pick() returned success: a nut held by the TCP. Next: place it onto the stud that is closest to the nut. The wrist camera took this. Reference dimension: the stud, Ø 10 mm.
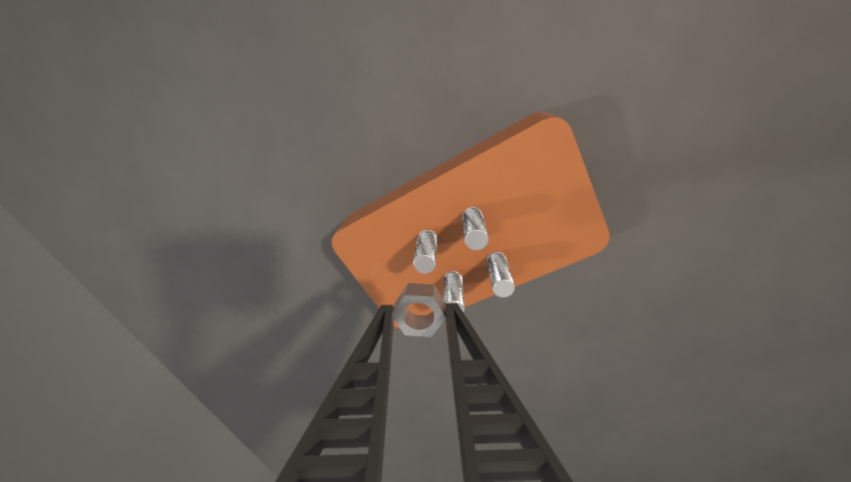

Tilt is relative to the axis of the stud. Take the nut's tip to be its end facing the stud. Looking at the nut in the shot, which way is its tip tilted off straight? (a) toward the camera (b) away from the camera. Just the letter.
b
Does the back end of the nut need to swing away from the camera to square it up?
Yes
